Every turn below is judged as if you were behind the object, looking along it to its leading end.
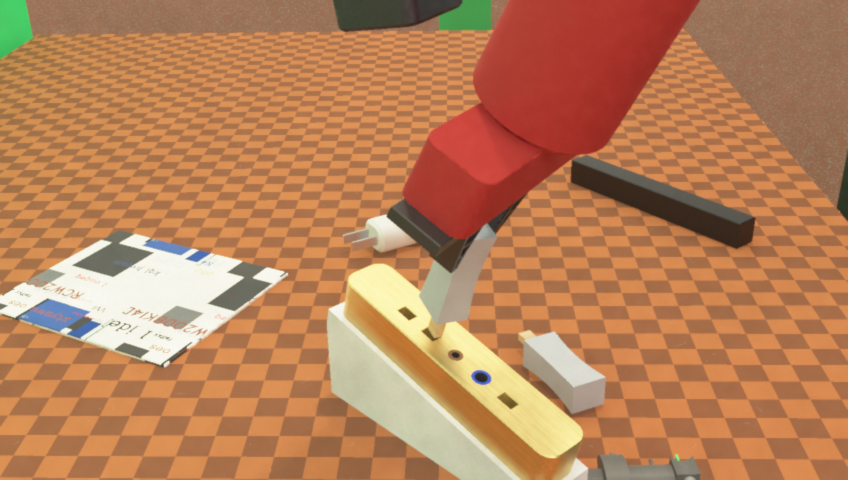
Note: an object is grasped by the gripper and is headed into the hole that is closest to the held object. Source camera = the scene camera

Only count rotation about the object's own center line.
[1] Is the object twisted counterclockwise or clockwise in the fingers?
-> Clockwise

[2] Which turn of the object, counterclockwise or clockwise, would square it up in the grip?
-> Counterclockwise
